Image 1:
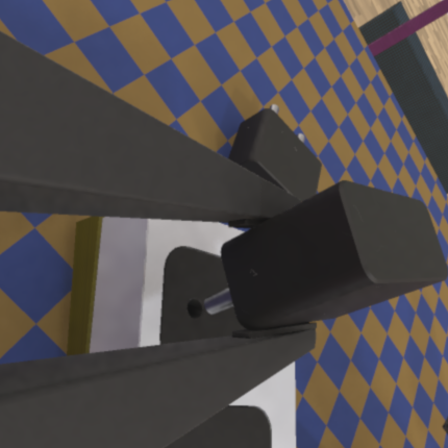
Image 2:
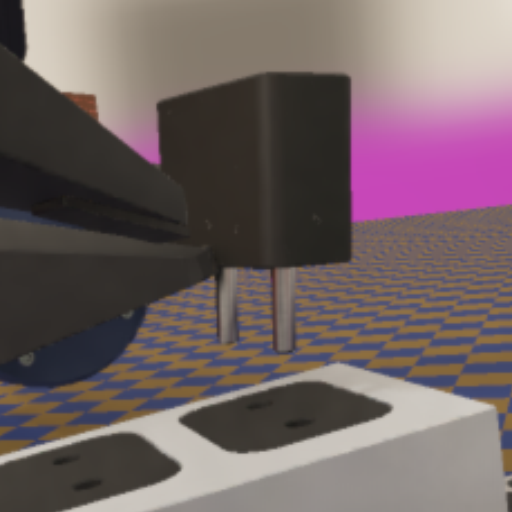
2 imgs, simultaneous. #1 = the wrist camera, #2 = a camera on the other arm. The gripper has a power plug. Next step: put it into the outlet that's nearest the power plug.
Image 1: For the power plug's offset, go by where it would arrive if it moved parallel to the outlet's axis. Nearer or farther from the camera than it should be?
nearer
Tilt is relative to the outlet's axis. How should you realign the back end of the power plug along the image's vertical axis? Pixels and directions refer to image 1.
Tilt it down
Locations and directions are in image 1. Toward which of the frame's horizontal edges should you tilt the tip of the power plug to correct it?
Toward the top edge
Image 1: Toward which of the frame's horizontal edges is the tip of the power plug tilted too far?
Toward the bottom edge
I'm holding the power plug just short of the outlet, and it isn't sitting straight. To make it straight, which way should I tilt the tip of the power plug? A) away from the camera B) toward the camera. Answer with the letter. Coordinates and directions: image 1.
A
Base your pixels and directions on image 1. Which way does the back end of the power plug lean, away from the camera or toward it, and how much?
Away from the camera, 2 degrees.
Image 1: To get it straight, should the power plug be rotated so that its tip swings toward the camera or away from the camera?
Away from the camera
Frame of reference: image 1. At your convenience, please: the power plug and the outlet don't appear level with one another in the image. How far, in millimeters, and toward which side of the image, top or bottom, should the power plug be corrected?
Toward the bottom, 2 mm
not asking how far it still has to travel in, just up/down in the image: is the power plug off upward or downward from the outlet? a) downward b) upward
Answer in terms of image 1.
b
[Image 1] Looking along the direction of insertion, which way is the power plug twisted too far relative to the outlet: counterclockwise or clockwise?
counterclockwise
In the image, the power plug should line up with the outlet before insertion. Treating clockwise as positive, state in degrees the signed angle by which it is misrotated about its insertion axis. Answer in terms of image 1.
-13°
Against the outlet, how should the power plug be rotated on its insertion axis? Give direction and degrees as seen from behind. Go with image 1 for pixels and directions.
Clockwise 13°
